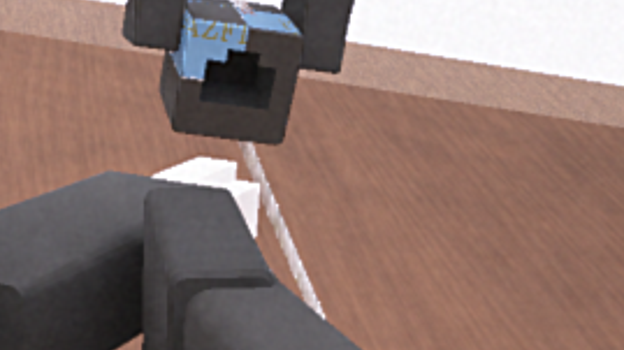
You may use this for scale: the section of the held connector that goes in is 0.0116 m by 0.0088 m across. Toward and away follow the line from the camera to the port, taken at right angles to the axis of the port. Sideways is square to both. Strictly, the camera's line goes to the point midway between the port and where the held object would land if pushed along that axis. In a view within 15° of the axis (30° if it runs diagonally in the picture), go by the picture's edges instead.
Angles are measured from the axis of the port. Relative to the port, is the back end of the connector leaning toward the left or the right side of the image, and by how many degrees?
Toward the left side, 25.3 degrees
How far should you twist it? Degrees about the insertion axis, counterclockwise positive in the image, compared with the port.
-8.3
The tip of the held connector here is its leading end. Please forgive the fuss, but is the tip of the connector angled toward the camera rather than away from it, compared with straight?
No
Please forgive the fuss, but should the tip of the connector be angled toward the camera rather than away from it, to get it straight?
Yes
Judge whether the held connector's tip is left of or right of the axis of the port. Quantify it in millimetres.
Left, 10.1 mm
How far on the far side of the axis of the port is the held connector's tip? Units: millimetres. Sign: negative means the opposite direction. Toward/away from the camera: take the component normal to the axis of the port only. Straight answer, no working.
-7.6
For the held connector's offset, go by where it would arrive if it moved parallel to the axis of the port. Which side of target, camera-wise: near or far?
Near.
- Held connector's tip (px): (216,203)
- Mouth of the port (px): (237,84)
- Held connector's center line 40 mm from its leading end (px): (47,282)
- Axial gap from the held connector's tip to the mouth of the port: 63.6 mm
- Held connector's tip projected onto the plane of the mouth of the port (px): (166,73)
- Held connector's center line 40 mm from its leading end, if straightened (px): (271,348)
